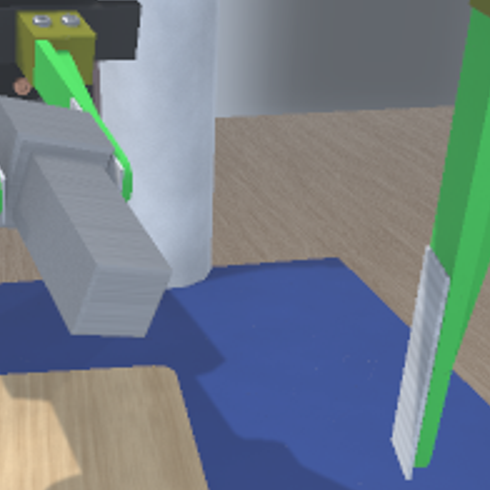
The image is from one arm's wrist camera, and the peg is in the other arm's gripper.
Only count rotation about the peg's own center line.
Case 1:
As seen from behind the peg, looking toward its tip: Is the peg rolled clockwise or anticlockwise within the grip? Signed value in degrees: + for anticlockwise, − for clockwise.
+13
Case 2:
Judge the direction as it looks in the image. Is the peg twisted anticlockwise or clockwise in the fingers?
Clockwise
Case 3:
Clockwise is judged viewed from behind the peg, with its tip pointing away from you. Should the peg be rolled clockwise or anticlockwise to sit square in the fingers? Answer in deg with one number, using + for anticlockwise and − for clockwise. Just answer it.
-13
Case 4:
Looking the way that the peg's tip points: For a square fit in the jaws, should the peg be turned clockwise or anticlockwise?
Clockwise
